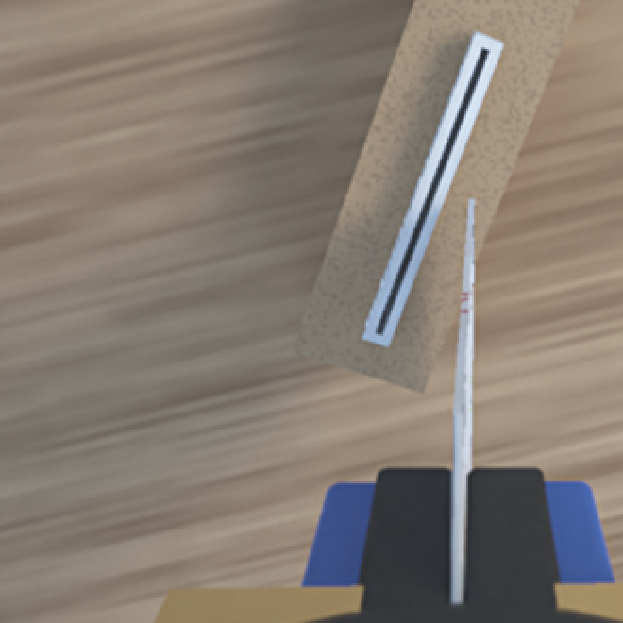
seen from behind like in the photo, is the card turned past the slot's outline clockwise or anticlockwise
anticlockwise
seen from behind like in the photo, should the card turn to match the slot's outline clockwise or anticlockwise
clockwise
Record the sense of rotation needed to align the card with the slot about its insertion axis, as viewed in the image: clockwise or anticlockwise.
clockwise
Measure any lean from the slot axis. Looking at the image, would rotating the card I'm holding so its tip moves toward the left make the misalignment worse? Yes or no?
No
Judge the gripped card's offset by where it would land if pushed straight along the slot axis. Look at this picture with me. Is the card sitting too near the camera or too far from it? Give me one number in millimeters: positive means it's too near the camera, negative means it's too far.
-27 mm
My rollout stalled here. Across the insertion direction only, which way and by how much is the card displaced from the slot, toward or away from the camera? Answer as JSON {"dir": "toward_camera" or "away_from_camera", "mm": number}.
{"dir": "away_from_camera", "mm": 27}
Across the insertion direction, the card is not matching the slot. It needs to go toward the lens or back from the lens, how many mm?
Toward the lens, 27 mm.
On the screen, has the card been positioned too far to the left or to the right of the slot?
It has been positioned too far to the right.
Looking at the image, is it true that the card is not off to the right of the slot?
No
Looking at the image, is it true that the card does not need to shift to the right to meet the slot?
Yes
